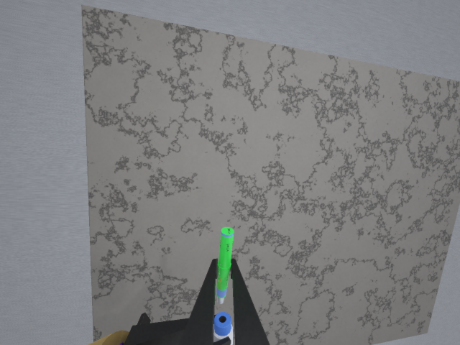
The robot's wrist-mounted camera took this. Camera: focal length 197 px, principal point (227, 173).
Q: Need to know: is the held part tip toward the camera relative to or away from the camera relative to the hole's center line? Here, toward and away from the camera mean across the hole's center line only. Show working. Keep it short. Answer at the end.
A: Tip at (220, 300), hole at (222, 319)
Gap along the axis ≈ 22.5 mm
Pushed straight in, it lands at (220, 323)
Its miss has a component of 4.5 px toward the camera
Scale that way ≈ 1.12 px/mm
Offset = 4.5 / 1.12 = 4.0 mm
=> Toward

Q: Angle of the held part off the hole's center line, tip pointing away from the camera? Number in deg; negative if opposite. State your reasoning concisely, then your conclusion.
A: Tip at (220, 300)
50 mm back along its center line: (225, 251)
If it were straight, that would be at (220, 245)
The difference has a component of 5.3 px toward the camera
At about 0.78 px/mm, that's 5.3 / 0.78 = 6.8 mm
Its rear end leans asin(6.8 / 50) = 8° that way, so its tip points away from the camera
=> 8
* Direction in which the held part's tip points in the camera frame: [-0.08, 0.94, 0.33]
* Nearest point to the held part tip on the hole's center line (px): (222, 296)
